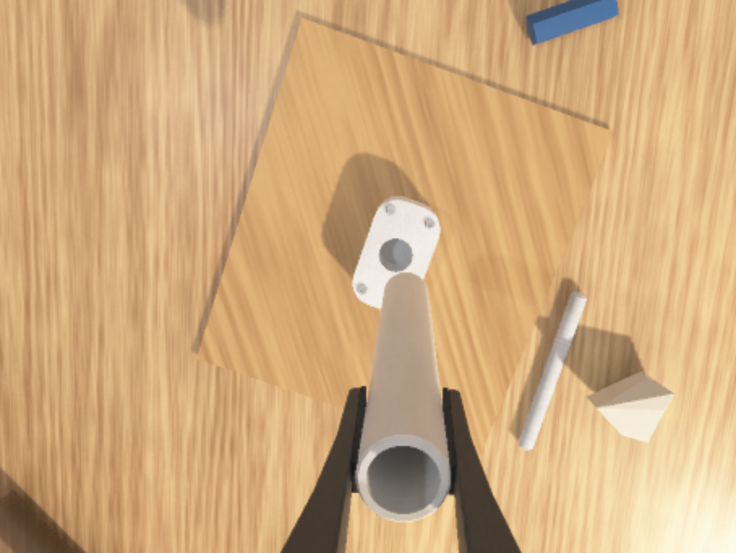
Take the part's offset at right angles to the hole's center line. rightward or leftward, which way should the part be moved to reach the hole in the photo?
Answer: leftward

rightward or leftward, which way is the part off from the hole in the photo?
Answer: rightward
